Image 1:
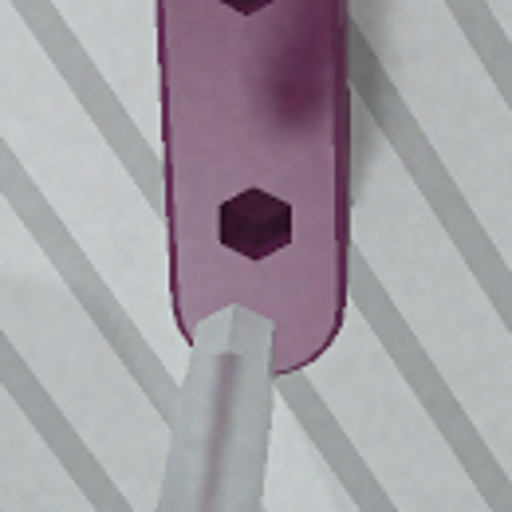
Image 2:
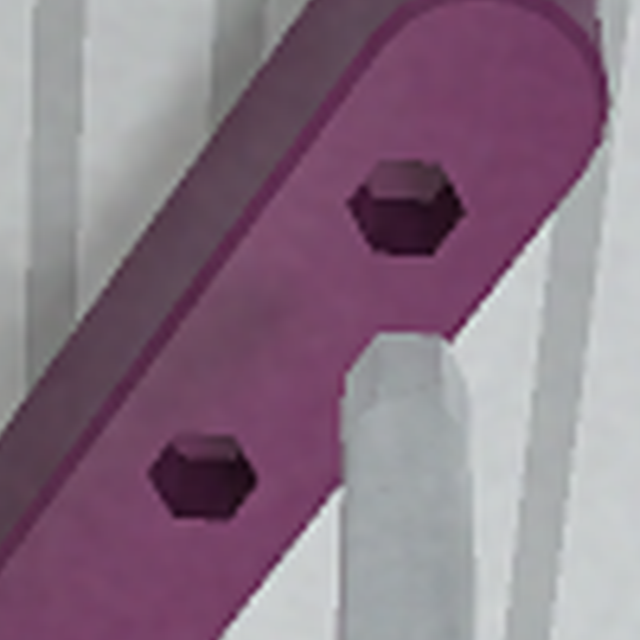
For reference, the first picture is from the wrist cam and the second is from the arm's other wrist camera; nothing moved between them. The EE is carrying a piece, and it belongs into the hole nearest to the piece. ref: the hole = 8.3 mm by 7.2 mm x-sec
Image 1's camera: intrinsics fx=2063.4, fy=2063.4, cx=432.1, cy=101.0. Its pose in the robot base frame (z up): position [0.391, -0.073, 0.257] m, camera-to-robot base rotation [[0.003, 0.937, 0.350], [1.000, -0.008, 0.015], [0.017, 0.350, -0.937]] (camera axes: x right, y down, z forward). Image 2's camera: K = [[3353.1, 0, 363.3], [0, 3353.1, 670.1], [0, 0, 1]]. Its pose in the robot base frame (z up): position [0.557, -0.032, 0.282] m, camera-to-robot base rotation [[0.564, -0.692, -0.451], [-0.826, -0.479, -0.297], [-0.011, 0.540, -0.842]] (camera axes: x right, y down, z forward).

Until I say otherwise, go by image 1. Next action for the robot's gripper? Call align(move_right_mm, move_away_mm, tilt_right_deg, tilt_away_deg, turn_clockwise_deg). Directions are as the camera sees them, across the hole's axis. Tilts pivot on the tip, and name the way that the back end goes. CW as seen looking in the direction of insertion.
align(0.0, 0.0, 0, 0, 0)
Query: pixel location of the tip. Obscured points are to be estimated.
(236, 340)
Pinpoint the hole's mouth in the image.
(254, 224)
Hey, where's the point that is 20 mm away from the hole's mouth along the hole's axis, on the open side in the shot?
(241, 313)
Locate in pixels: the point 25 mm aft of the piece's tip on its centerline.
(212, 488)
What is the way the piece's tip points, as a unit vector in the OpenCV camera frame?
[-0.02, -0.35, 0.94]
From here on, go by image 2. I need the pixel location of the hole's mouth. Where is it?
(406, 208)
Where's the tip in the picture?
(406, 378)
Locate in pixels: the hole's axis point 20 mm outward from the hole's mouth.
(406, 339)
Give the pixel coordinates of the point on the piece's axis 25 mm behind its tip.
(407, 583)
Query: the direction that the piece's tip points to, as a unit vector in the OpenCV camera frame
[0.01, -0.54, 0.84]
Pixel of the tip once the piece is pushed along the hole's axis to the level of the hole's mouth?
(406, 208)
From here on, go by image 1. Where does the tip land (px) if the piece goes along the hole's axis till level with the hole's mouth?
(254, 224)
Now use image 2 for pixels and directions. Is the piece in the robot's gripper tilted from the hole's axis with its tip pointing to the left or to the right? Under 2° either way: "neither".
neither
